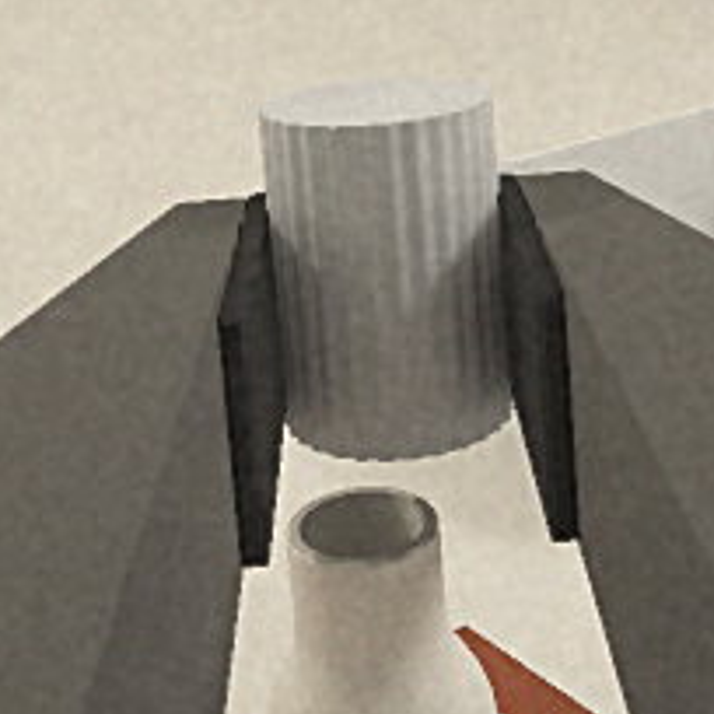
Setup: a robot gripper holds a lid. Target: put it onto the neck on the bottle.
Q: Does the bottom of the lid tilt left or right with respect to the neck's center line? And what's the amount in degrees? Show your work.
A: Bottom at [399, 411]
20 mm back along its center line: [381, 187]
If it were straight, that would be at [380, 190]
The difference has a component of 1.7 px right
At about 11.83 px/mm, that's 1.7 / 11.83 = 0.1 mm
Its rear end leans asin(0.1 / 20) = 0° that way
So: 0°
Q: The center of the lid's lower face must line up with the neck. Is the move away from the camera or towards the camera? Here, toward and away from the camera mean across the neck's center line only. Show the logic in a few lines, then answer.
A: Bottom at [399, 411], neck at [361, 523]
Gap along the axis ≈ 8.0 mm
Pushed straight on, it lands at [407, 496]
Its miss has a component of 22.7 px away from the camera
Scale that way ≈ 5.96 px/mm
Offset = 22.7 / 5.96 = 3.8 mm
So: towards
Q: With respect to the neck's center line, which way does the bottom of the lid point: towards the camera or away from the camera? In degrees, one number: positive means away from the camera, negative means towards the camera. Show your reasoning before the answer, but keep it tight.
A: Bottom at [399, 411]
20 mm back along its center line: [381, 187]
If it were straight, that would be at [380, 190]
The difference has a component of 3.3 px away from the camera
At about 3.57 px/mm, that's 3.3 / 3.57 = 0.9 mm
Its rear end leans asin(0.9 / 20) = 3° that way, so its bottom points towards the camera
So: -3
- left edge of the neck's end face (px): [284, 531]
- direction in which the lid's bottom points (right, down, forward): [0.08, 0.99, 0.13]
